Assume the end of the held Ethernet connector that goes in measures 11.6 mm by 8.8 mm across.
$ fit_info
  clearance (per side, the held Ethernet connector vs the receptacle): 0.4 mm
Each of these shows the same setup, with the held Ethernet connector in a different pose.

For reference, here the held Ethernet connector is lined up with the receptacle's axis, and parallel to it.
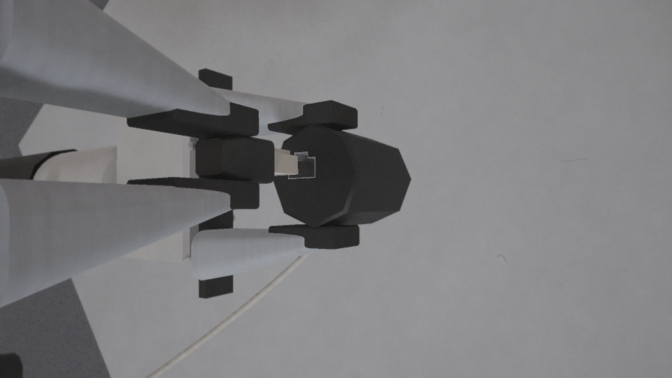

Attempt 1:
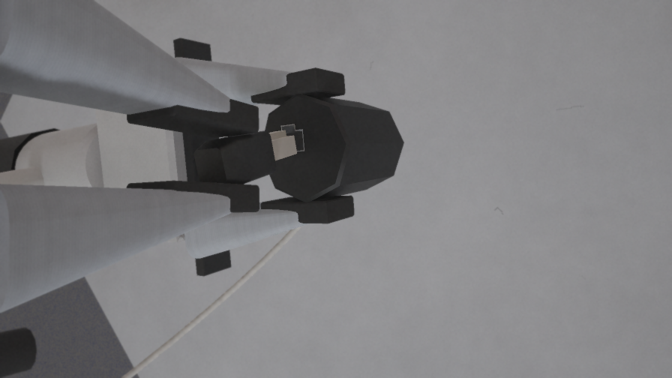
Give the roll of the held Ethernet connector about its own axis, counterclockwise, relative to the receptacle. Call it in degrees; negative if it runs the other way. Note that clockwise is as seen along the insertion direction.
0
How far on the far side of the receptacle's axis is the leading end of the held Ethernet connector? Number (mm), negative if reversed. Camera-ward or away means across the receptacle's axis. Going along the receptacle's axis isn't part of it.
0.5
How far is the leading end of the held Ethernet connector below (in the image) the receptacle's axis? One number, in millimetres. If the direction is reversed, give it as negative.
1.5
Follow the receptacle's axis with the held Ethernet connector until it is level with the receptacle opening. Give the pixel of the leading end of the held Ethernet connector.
(288, 145)
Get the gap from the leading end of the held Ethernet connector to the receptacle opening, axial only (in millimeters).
3.3

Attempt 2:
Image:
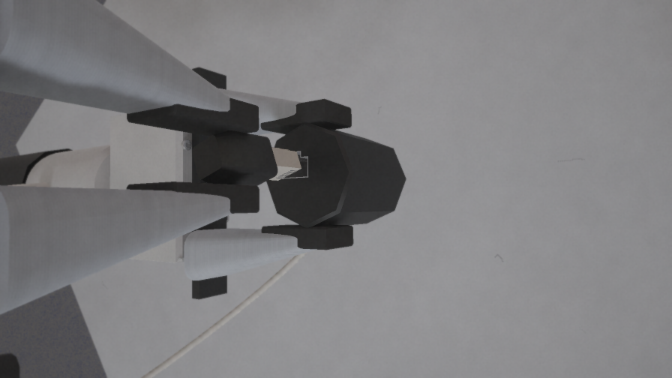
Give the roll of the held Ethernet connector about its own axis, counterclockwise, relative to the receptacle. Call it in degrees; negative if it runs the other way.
19
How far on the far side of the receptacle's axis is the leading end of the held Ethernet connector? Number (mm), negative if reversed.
-2.4
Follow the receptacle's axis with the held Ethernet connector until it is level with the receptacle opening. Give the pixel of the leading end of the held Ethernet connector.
(299, 167)
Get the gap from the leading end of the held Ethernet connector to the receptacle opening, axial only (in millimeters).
7.4

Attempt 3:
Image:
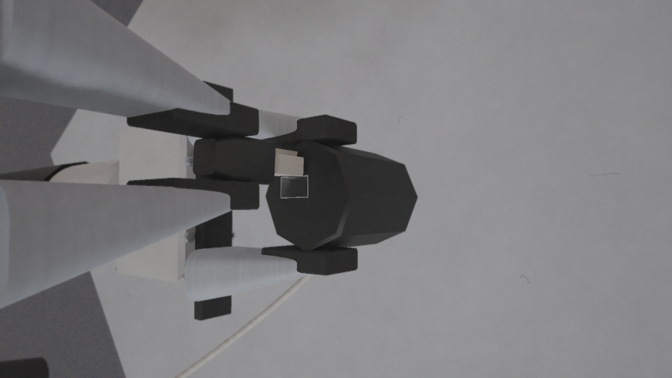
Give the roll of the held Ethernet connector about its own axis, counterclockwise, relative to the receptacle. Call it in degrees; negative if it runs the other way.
-3
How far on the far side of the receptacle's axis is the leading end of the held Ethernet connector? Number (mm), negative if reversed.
1.4
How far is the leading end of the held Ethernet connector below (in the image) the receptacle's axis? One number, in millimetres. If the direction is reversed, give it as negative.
-7.1
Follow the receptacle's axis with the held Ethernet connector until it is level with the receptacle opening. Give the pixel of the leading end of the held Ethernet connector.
(293, 167)
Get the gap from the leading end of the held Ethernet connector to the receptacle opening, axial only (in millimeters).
0.7

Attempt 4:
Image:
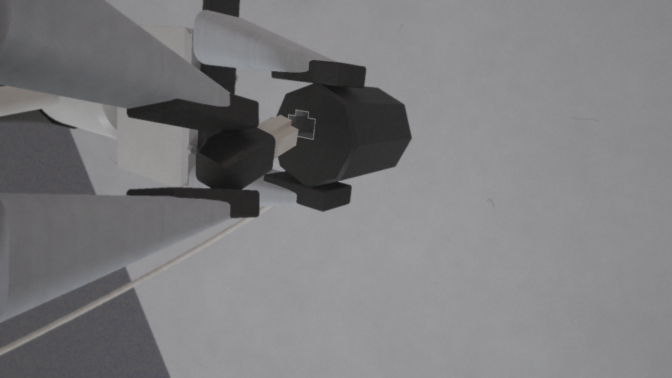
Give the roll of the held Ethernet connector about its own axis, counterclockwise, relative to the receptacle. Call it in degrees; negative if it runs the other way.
-16
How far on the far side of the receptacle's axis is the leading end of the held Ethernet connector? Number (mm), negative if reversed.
-1.1
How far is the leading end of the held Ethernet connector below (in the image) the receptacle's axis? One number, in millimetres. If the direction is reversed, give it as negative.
1.1
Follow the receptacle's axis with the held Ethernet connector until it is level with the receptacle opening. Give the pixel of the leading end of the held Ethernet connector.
(303, 129)
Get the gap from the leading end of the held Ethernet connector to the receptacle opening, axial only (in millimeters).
11.5

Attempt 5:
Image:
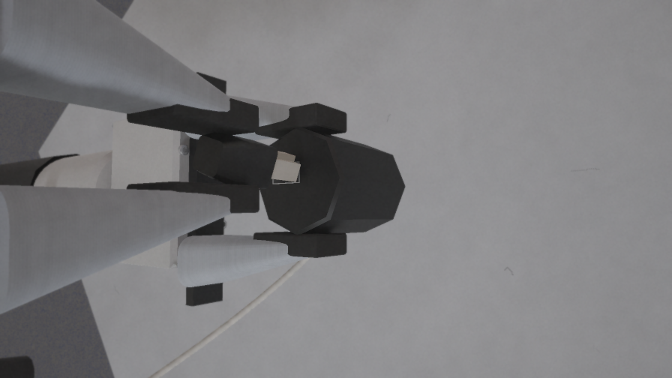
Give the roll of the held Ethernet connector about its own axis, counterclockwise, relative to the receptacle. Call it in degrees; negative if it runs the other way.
-19
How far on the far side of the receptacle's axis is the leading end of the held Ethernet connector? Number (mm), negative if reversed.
-2.4
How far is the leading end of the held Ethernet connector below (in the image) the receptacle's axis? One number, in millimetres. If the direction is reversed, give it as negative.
-1.5
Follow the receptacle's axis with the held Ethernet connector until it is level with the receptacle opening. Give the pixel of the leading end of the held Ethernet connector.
(291, 169)
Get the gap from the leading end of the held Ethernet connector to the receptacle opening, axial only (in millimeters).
2.6

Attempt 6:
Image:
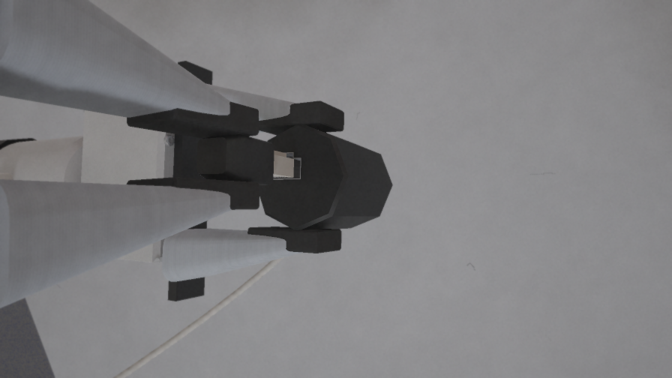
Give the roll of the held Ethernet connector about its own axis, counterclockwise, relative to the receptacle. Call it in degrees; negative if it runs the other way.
0
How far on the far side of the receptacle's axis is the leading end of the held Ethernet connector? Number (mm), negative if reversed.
0.1
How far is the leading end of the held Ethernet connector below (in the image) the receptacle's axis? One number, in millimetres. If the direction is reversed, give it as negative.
0.3
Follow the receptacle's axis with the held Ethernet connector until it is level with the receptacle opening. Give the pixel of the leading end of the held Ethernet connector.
(285, 169)
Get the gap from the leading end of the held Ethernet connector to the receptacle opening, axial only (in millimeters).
3.4

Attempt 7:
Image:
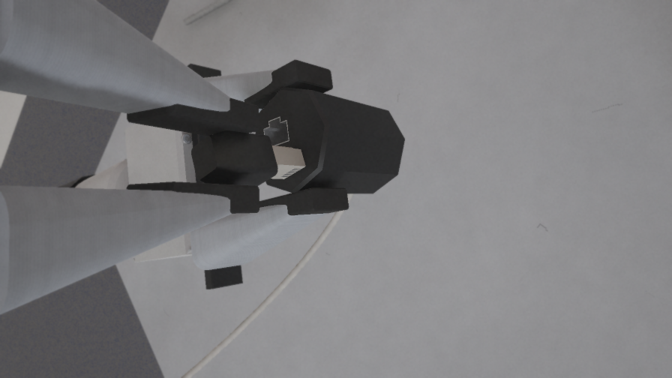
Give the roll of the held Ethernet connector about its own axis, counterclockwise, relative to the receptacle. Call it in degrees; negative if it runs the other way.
12
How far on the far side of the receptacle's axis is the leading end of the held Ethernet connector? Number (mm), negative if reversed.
-10.5
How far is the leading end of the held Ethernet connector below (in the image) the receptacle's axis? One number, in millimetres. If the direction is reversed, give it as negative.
10.2
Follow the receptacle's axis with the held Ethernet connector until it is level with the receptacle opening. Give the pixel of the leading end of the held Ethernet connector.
(293, 164)
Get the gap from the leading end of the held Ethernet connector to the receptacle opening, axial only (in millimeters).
0.2
